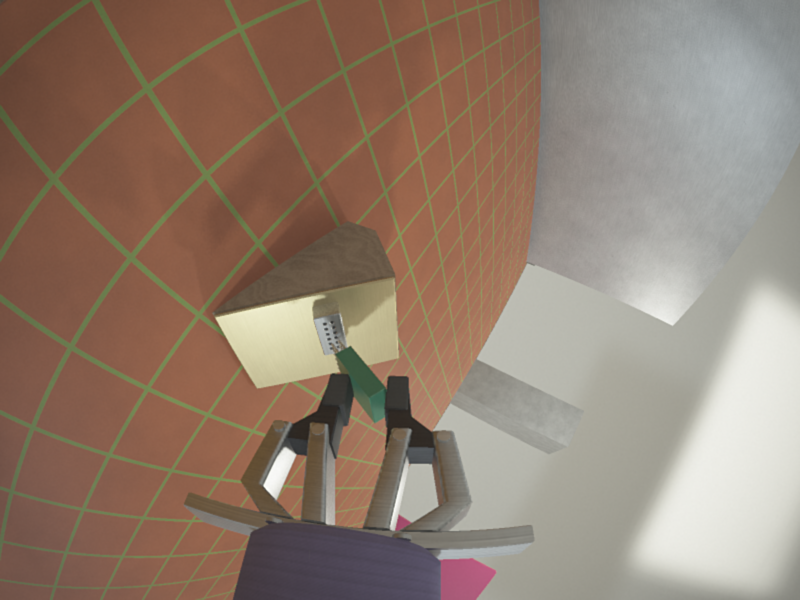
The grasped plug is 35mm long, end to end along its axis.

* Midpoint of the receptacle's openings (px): (331, 336)
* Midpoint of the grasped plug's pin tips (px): (338, 354)
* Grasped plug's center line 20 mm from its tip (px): (361, 383)
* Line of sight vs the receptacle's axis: 47°
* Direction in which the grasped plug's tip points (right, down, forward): [-0.59, -0.52, 0.62]
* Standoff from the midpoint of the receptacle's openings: 7.6 mm
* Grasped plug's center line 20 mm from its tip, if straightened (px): (346, 389)
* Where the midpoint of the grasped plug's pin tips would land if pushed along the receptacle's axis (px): (336, 342)

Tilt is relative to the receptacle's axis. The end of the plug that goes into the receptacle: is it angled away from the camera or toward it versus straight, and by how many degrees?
Away from the camera, 2°

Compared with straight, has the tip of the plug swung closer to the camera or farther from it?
farther

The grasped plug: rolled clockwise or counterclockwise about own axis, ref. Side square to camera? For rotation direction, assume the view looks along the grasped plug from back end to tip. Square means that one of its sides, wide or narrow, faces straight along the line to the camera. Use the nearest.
Clockwise

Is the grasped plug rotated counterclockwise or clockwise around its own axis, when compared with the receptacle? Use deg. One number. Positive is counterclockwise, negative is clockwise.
0

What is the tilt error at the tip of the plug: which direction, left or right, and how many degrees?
Left, 20°

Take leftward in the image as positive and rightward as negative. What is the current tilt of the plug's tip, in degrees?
20°

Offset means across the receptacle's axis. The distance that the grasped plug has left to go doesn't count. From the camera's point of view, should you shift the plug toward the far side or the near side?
The near side

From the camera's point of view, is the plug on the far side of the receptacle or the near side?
The far side
